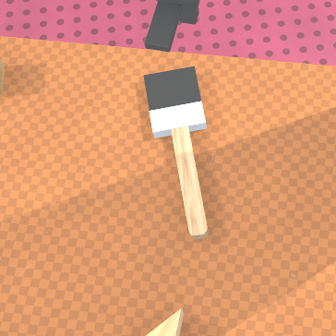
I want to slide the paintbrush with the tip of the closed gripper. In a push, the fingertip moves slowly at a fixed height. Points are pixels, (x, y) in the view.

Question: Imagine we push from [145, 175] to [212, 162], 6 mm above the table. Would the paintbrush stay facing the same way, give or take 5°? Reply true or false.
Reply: false
